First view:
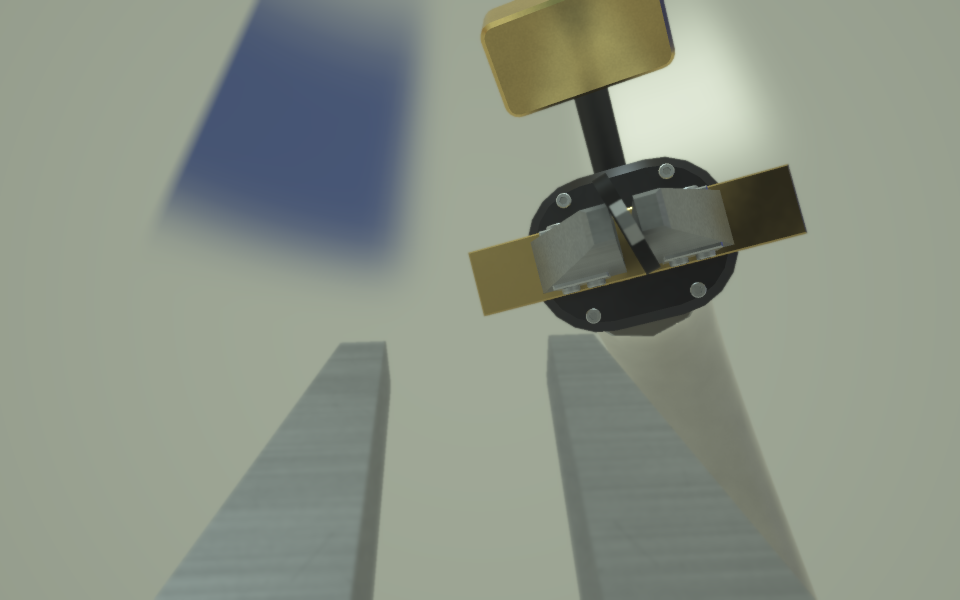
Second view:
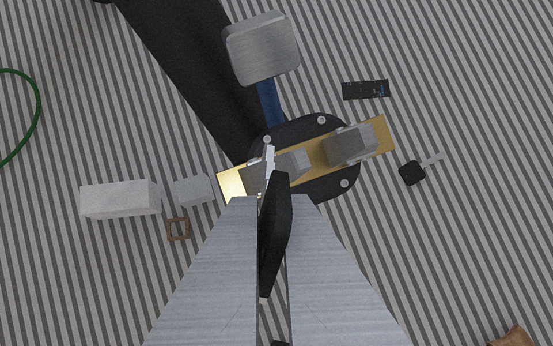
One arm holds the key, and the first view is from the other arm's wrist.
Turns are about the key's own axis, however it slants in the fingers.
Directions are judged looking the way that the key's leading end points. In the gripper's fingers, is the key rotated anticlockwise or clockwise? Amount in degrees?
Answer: 15.4 degrees clockwise

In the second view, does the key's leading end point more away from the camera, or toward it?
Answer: Away

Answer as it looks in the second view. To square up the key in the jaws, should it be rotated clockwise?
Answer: No

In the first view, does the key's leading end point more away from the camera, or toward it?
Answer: Toward

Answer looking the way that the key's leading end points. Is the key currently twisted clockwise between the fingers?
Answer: Yes

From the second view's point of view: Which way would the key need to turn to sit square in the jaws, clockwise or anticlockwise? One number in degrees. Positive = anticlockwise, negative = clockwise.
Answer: 15.4
